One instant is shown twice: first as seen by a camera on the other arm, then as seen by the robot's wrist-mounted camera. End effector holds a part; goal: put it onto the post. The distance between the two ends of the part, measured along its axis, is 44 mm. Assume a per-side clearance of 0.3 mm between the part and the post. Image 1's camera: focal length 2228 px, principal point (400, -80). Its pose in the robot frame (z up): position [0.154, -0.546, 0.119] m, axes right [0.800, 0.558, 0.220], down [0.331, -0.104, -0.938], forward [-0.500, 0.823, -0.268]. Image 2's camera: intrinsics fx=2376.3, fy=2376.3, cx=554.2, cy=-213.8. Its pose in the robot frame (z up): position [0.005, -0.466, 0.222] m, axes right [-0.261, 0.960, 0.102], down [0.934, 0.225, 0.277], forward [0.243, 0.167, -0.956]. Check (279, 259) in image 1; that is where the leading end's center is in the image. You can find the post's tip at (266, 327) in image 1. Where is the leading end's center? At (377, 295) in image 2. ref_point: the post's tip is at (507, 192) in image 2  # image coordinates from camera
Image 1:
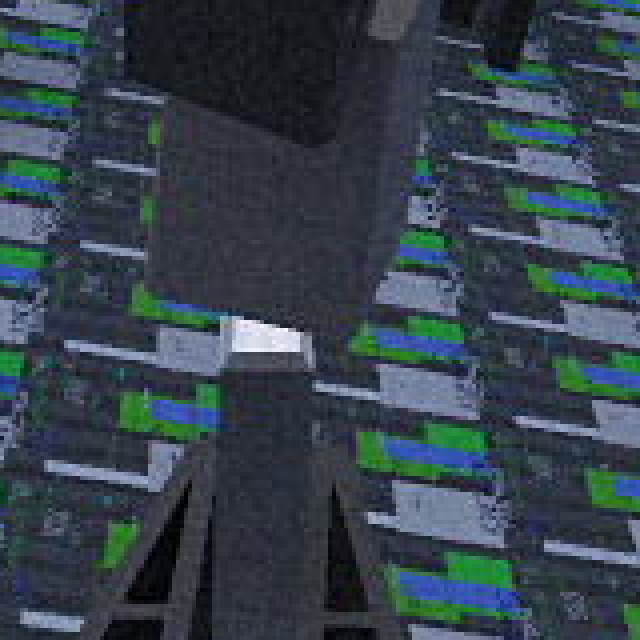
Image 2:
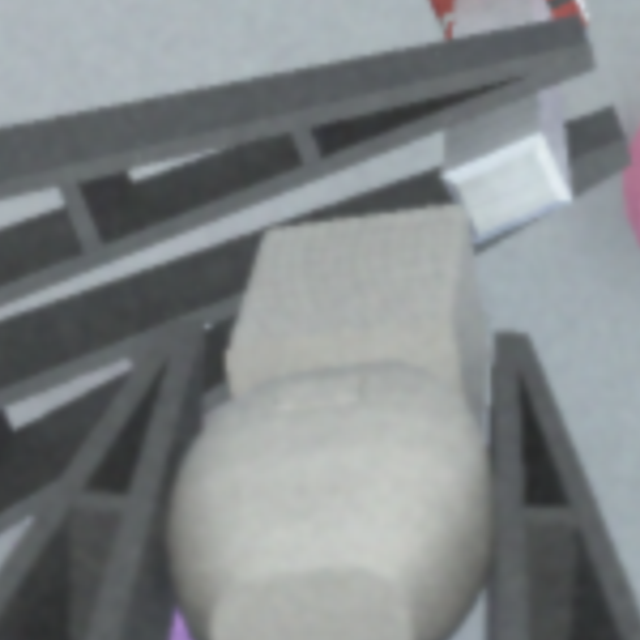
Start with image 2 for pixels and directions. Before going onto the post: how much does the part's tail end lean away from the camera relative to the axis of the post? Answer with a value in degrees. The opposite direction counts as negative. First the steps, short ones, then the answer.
If it were straight, the part would be seen about 19° from end-on
It's seen about 26° from end-on
Its tail end leans 26 - 19 = 7° away from the camera, so its leading end points towards the camera
Answer: 7
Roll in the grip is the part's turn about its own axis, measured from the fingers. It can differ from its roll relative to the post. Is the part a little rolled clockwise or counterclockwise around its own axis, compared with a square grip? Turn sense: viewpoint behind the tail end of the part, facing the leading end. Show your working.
Across its leading end, its midline runs from (276, 308) to (478, 281)
Square in the fingers, that would run from (274, 289) to (479, 300)
So it's rolled about 12° counterclockwise
Answer: Counterclockwise
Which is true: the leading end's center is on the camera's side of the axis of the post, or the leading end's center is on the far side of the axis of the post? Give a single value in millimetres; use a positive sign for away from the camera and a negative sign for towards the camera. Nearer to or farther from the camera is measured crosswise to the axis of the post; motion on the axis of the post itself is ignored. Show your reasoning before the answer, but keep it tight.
Image 2: leading end at (377, 295), post at (507, 192)
Image 1: leading end at (279, 259), post at (266, 327)
Let g be the gap along the axis, d the offset away from image 2's camera, and s the offset to the right in image 2
s ≈ -9.4 mm
In image 2 it looks 7.4 mm out along the axis: 0.29 g + 0.95 d + 0.08 s = 7.4
In image 1 it looks 4.1 mm out along the axis: 0.89 g - 0.21 d + 0.41 s = 4.1
Solving: g = 10.2 mm, d = 5.5 mm
Answer: 5.5
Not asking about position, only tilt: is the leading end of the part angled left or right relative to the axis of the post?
Right
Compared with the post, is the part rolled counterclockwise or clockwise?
Clockwise
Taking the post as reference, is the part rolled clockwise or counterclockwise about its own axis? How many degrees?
Clockwise, 15 degrees
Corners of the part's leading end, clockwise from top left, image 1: (213, 181), (408, 225), (353, 347), (137, 296)
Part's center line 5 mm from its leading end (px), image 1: (288, 186)
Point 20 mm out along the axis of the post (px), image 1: (276, 44)
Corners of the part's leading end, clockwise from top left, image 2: (260, 228), (465, 201), (492, 360), (291, 387)
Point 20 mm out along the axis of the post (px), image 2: (508, 275)
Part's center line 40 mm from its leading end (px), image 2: (319, 596)
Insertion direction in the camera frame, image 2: [-0.02, -0.12, 0.99]
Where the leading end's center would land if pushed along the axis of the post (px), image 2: (383, 251)
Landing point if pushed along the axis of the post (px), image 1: (274, 409)
